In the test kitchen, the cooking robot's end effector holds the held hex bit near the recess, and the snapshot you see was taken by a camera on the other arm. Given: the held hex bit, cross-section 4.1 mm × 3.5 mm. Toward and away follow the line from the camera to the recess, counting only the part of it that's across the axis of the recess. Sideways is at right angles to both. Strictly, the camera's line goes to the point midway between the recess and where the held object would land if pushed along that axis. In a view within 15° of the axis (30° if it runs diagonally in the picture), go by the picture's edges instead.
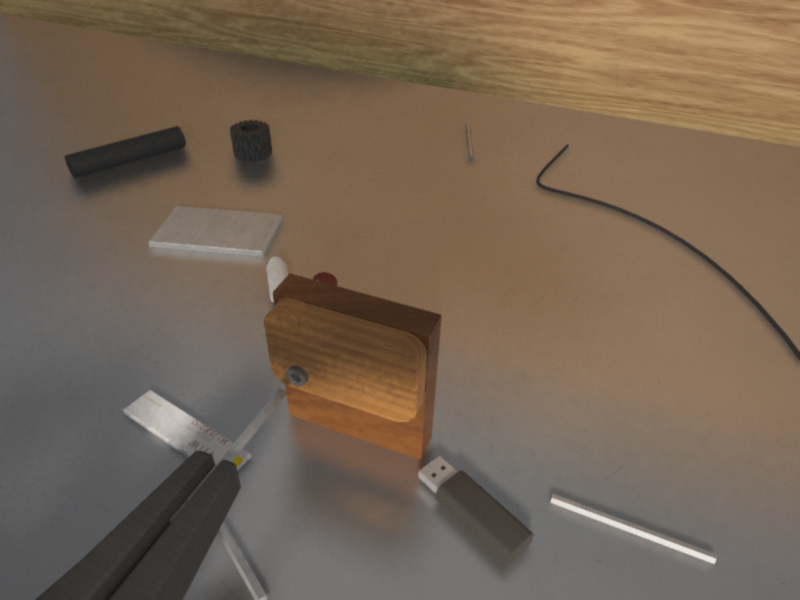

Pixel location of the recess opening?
(295, 378)
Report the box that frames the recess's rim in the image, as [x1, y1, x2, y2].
[290, 373, 300, 382]
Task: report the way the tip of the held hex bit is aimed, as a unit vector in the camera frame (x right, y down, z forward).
[0.42, -0.57, 0.71]
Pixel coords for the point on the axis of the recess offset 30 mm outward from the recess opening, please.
(254, 433)
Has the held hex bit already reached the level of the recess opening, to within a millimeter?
no
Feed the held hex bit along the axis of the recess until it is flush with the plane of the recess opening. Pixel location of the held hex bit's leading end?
(293, 377)
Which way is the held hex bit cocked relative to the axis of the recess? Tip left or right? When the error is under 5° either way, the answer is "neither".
neither
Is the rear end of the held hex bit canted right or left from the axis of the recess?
left
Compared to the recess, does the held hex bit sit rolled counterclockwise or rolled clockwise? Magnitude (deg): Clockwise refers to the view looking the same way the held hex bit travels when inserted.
Unclear from this view: probably between 34.0° clockwise and 5.0° counterclockwise. I'd look again from closer, or from another side.
